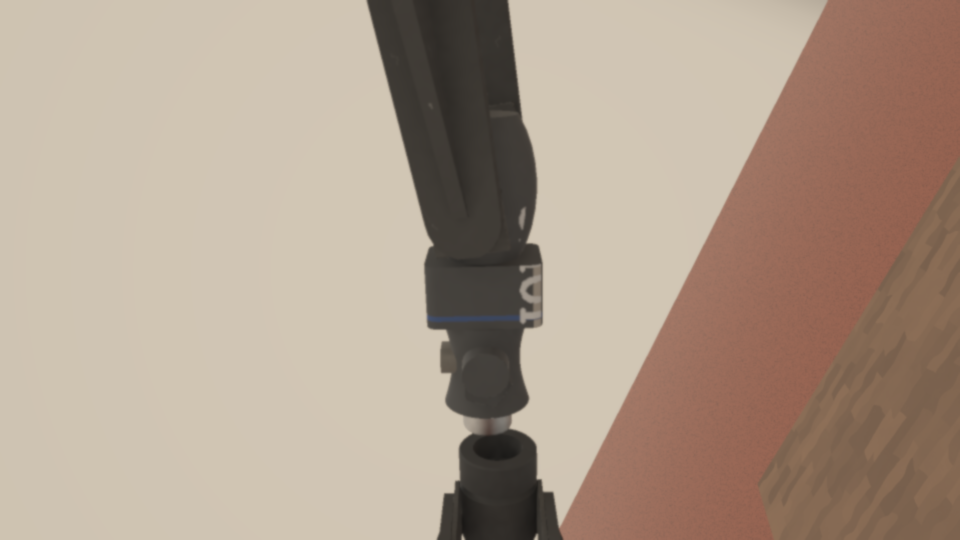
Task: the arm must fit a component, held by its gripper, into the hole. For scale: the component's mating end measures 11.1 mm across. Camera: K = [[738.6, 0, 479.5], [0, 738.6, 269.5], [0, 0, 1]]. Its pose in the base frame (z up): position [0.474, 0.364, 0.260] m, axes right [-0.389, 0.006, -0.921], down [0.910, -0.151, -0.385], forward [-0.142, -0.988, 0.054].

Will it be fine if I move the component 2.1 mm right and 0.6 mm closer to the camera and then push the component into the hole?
Yes. It's already straight, so go ahead.
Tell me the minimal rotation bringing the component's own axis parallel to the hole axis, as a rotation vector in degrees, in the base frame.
[0, 0, -1]
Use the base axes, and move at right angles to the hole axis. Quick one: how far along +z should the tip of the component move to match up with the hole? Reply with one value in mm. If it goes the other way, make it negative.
-2.0
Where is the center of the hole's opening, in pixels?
[497, 446]
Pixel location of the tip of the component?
[487, 423]
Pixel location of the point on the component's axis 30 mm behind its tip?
[484, 298]
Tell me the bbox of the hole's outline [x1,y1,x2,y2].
[473, 434, 522, 460]
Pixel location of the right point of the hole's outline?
[522, 446]
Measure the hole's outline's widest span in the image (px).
49 px
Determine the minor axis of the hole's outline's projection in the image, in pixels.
27 px
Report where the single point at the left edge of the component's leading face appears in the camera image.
[464, 424]
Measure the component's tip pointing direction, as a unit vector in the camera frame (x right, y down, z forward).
[0.03, 0.95, 0.30]
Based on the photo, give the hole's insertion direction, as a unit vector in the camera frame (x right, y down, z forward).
[0.03, 0.95, 0.31]
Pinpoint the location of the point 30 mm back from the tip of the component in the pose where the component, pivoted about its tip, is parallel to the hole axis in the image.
[484, 299]
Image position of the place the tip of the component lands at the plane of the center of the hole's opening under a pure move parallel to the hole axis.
[488, 445]
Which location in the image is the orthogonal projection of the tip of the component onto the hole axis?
[497, 424]
